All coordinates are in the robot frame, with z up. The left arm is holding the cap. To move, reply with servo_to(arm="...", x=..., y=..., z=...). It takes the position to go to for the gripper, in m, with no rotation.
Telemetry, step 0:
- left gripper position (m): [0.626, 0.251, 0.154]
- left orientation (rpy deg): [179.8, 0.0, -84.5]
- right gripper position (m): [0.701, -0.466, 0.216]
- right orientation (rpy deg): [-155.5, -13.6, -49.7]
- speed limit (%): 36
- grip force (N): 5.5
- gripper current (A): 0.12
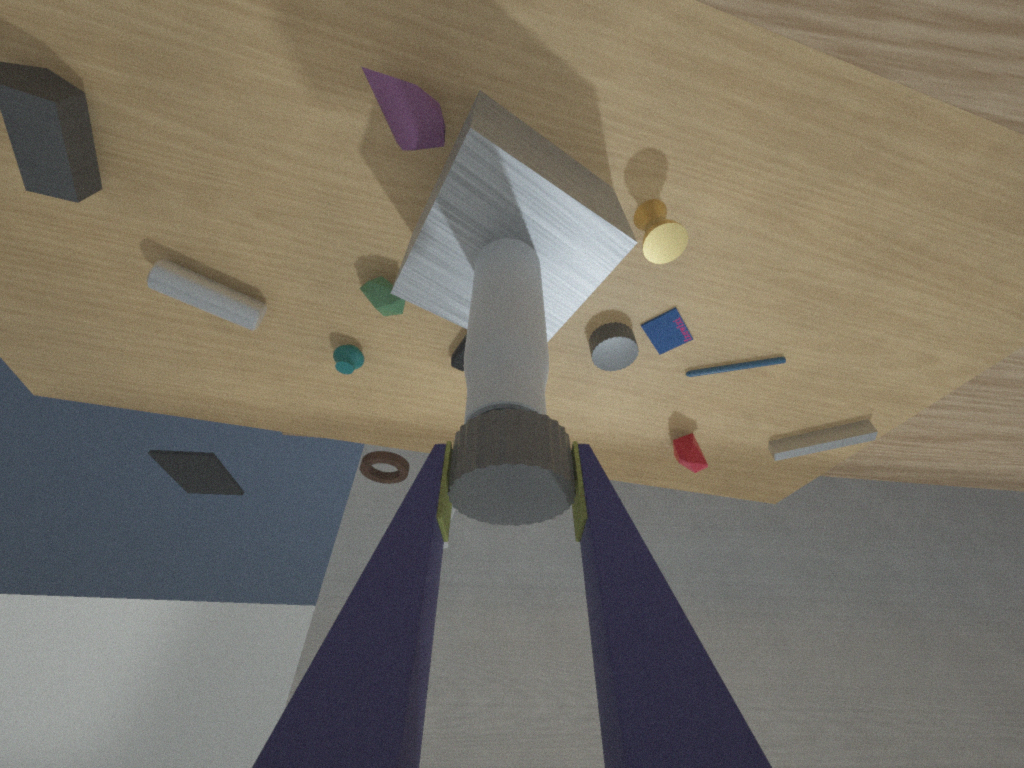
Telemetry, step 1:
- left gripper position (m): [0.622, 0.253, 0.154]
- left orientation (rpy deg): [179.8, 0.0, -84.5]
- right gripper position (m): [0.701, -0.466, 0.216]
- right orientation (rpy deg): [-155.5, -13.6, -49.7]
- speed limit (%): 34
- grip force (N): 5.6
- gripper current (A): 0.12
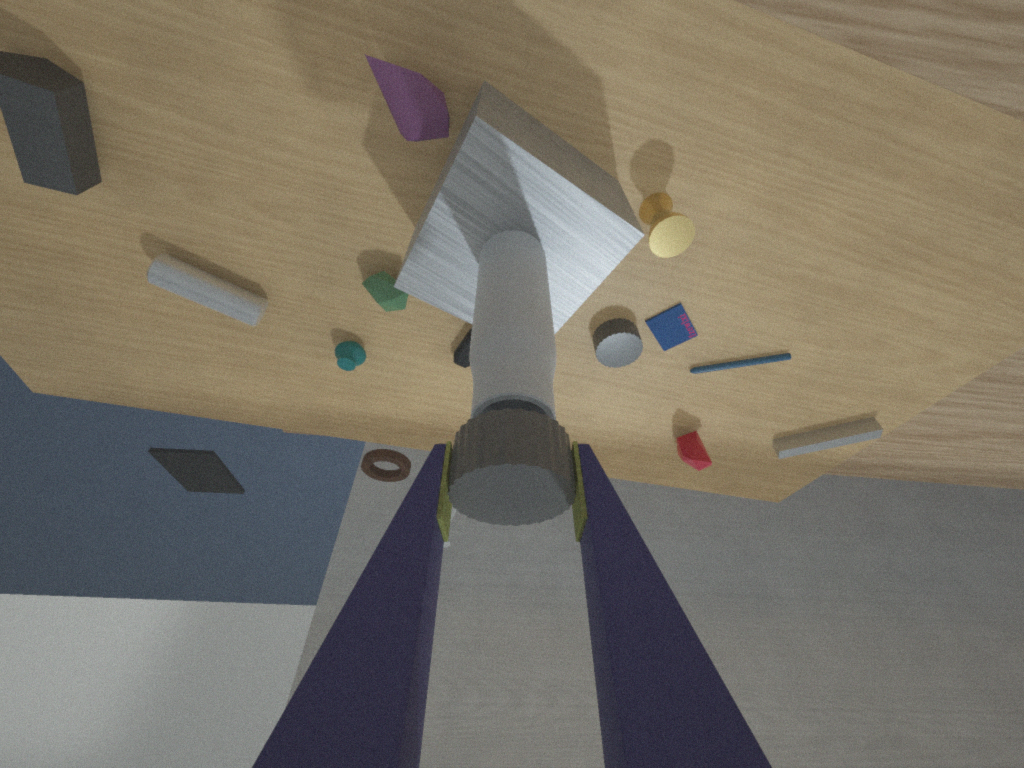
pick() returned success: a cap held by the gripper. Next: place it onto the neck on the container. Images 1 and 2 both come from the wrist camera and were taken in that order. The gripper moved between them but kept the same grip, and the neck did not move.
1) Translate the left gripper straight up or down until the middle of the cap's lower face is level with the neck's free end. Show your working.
Now at [0.622, 0.253, 0.154]
Move by [0.000, 0.000, -0.008]
x: 0.622 + 0.000 = 0.622
y: 0.253 + 0.000 = 0.253
z: 0.154 - 0.008 = 0.146
So: servo_to(arm="left", x=0.622, y=0.253, z=0.146)
